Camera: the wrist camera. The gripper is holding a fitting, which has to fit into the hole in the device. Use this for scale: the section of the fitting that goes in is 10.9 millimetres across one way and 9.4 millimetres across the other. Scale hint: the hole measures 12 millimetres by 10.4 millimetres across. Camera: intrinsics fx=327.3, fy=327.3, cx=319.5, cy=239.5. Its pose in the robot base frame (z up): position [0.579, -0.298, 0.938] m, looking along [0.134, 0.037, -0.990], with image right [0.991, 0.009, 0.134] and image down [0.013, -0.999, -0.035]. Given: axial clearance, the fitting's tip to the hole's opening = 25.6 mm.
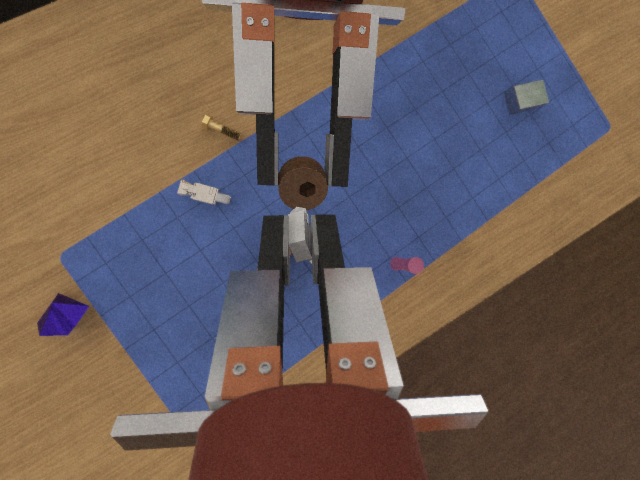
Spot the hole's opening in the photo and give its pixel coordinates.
(307, 189)
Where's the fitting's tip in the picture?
(299, 213)
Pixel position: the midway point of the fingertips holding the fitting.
(299, 229)
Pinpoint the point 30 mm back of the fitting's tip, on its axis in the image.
(300, 247)
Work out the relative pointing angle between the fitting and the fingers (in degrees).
0°
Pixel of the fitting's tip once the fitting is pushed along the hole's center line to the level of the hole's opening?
(296, 191)
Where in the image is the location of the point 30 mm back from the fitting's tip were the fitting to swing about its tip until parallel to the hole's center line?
(302, 247)
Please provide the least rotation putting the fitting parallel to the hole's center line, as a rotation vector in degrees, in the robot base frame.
[0, 2, 2]
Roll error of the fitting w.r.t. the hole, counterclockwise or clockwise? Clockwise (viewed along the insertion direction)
counterclockwise
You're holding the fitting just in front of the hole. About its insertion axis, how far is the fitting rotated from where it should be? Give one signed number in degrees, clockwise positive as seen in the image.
-17°
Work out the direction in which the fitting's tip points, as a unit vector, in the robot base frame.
[0.03, 0.66, -0.75]
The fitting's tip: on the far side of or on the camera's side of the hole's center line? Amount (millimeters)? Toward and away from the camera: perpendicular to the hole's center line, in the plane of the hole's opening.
0.0 mm
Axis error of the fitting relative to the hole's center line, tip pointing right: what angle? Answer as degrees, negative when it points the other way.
2
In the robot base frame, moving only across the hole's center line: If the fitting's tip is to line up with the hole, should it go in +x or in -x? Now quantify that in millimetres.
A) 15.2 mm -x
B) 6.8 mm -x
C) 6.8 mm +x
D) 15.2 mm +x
C
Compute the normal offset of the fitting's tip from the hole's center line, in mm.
6.9 mm
